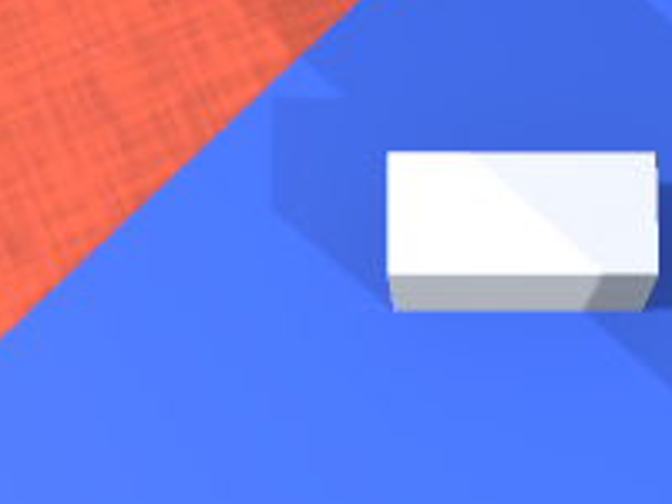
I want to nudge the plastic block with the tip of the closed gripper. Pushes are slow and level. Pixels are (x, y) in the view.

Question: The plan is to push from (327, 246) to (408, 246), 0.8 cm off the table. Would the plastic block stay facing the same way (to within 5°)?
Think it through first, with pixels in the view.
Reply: In the view, it goes mostly right.
The center of mass is at (519, 235). Projected to the push's height, it's at (518, 247).
The push's line passes through the center of mass.
Pushing right, through the center of mass, slides it with almost no turn.
Answer: Yes.
